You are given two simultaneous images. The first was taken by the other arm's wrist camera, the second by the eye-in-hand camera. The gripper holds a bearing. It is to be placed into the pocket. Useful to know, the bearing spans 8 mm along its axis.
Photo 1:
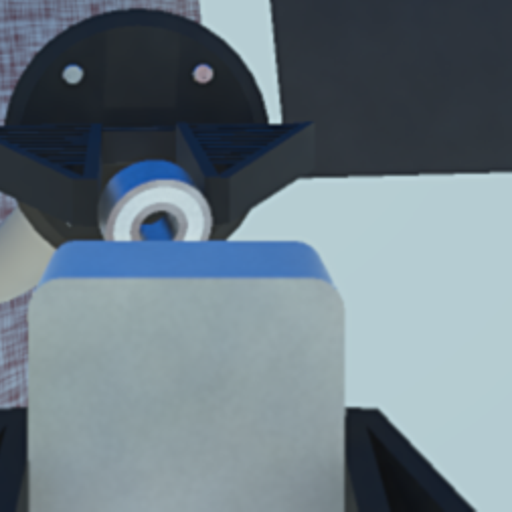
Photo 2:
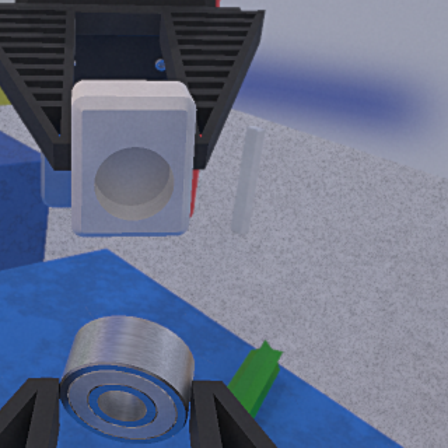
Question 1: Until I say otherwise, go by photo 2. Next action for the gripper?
Tilt the bearing's rear end 17° right and 13° towards the camera, pivoting on its leading end. Shift the bearing 4.7 mm right. Then push it straight in.
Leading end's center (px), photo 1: (159,229)
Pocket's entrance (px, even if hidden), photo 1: (188,373)
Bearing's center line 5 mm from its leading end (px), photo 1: (152,215)
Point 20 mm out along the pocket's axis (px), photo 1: (187,313)
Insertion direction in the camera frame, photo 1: [0.00, 0.05, -1.00]
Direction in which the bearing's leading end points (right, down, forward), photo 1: [0.25, 0.30, -0.92]
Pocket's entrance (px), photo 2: (134,184)
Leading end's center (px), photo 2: (133,358)
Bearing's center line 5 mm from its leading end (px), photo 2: (126,386)
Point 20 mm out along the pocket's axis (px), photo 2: (141,223)
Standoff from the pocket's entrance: 61.7 mm
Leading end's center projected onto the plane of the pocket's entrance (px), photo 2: (114,187)
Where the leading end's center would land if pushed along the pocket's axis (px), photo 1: (146,366)
